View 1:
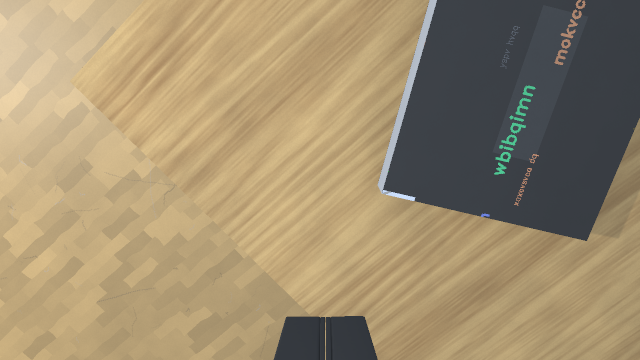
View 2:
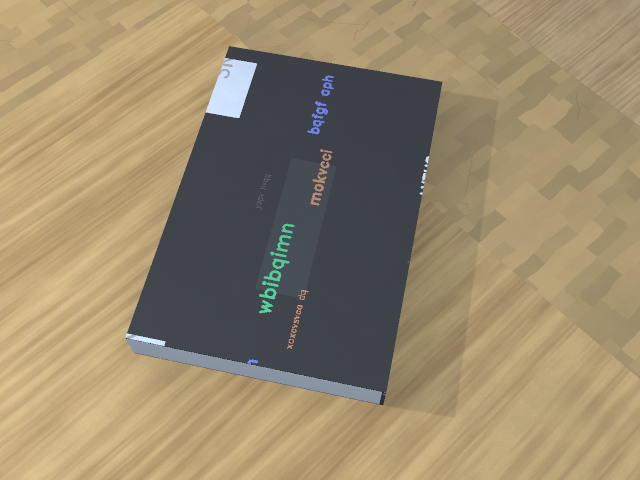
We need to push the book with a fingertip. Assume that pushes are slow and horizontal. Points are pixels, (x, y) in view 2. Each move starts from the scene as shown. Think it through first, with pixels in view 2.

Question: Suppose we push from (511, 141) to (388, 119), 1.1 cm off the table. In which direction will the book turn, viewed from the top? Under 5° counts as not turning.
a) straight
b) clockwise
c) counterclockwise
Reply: Center of mass: (298, 208)
Looking along the push, its line passes 7.2 cm right of the center of mass.
Pushing on the right turns it counterclockwise.
Answer: c

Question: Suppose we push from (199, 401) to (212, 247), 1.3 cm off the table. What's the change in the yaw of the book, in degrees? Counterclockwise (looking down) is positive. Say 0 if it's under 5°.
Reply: Center of mass: (298, 208)
Looking along the push, its line passes 4.7 cm left of the center of mass.
Pushing on the left turns it clockwise.
Answer: -16

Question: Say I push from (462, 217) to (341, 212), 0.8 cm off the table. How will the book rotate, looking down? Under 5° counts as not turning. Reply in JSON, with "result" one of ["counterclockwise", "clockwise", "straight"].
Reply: Center of mass: (298, 208)
The line of the push goes through the center of mass.
That leaves almost no lever to turn it.
Answer: {"result": "straight"}

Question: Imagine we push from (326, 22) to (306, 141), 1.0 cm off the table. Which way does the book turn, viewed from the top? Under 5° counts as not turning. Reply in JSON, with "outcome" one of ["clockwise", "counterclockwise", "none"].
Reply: Center of mass: (298, 208)
Looking along the push, its line passes 0.2 cm right of the center of mass.
That leaves almost no lever to turn it.
Answer: {"outcome": "none"}

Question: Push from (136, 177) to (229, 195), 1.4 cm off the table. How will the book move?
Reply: Center of mass: (298, 208)
Looking along the push, its line passes 0.2 cm right of the center of mass.
That leaves almost no lever to turn it.
Answer: It slides along with almost no turn.
